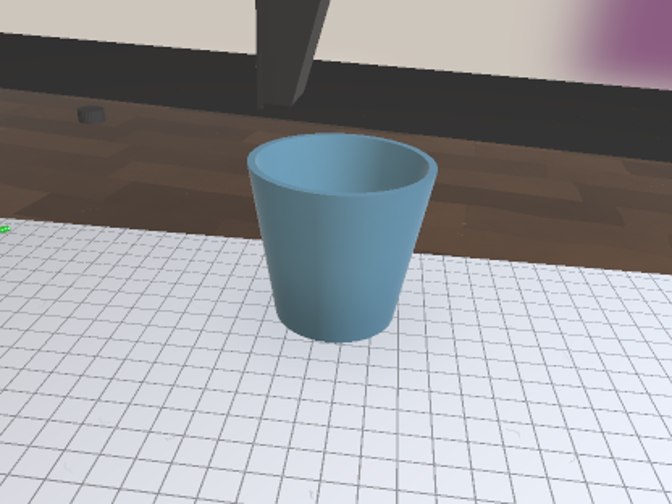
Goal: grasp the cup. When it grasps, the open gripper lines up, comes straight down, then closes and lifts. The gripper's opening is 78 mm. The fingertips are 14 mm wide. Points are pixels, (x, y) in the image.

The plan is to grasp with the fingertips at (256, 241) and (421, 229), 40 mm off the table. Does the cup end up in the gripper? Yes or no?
No
